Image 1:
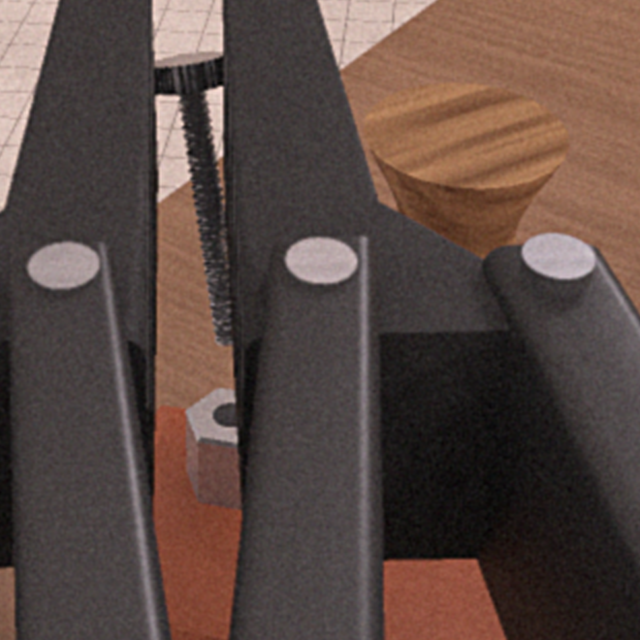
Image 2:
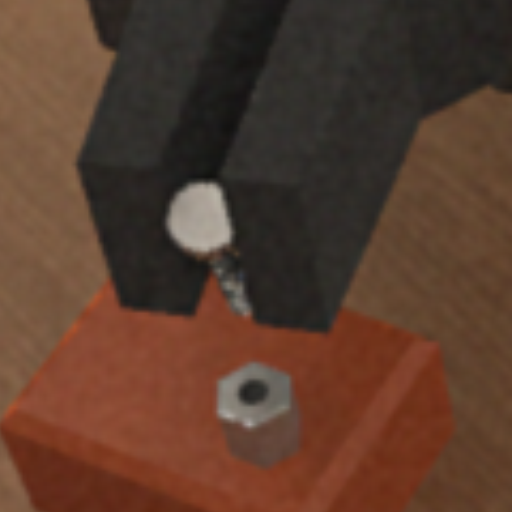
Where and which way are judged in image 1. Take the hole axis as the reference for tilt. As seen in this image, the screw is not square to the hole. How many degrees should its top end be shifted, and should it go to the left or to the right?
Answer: 8.0 degrees, to the right
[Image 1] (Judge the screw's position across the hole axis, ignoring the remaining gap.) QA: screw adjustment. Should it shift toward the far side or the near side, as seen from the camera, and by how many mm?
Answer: Far side, 3.2 mm
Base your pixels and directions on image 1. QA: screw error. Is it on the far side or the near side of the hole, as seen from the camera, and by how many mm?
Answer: Near side, 3.2 mm
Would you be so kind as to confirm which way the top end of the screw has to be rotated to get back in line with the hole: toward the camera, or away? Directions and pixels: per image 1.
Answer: Toward
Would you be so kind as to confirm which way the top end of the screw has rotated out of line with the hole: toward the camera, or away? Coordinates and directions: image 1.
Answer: Away
